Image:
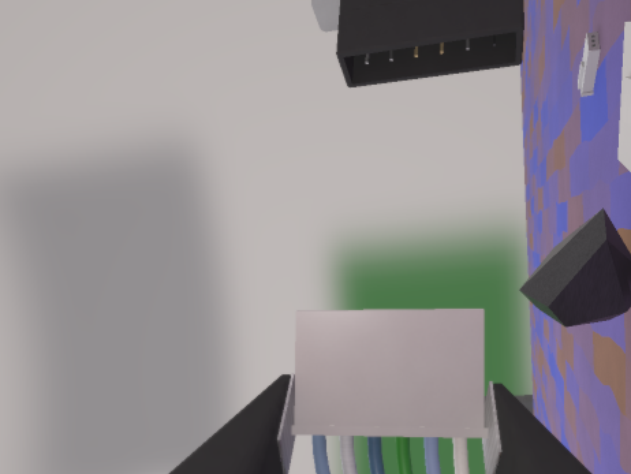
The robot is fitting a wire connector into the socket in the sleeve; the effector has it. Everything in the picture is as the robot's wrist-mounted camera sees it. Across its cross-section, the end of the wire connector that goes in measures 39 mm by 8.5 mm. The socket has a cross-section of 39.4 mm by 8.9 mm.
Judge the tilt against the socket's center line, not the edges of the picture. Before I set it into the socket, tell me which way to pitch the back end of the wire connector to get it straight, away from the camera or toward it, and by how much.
Toward the camera by 11°
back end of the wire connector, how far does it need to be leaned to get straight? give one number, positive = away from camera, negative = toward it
-11°
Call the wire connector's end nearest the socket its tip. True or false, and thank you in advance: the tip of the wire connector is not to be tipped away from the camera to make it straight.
False
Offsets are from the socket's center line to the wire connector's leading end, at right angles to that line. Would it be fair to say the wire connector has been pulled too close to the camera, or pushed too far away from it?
pushed
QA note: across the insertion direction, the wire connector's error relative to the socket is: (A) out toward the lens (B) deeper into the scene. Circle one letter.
B
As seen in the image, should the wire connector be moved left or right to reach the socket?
Right
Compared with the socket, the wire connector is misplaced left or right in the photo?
Left
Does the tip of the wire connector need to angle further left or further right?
Further right
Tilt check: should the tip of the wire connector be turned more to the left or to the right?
right
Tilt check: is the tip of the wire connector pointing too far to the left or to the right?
left
